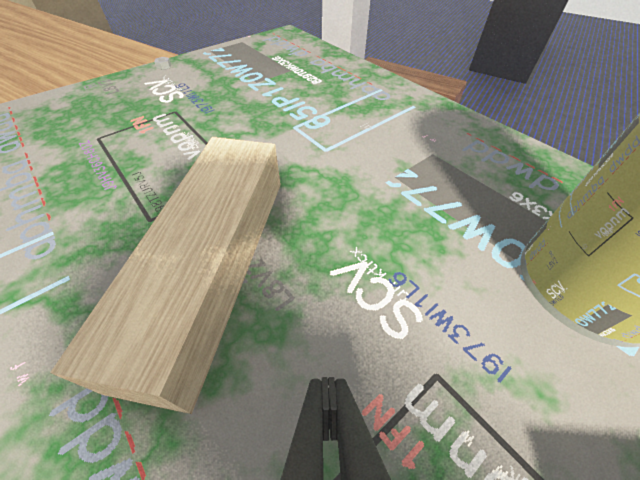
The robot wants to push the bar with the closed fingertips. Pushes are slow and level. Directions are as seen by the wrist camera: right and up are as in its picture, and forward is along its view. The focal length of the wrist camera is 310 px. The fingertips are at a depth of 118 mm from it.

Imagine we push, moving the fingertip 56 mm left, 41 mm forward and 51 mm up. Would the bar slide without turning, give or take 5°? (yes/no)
yes
